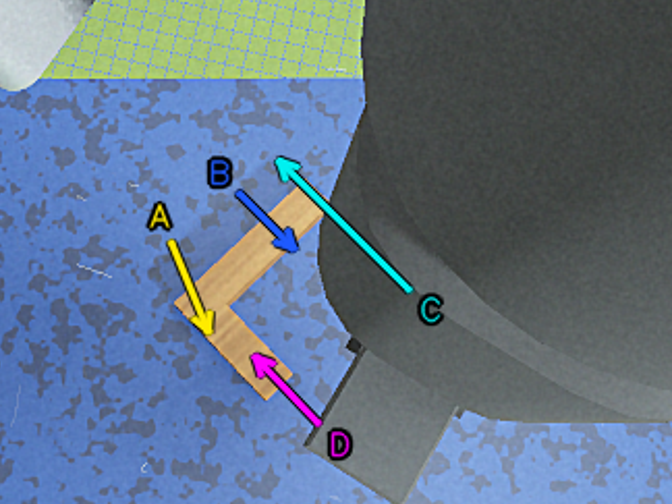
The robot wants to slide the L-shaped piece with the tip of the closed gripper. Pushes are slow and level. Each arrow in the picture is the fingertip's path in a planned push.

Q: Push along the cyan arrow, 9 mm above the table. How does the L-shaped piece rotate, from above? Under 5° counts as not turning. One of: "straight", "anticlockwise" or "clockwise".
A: anticlockwise
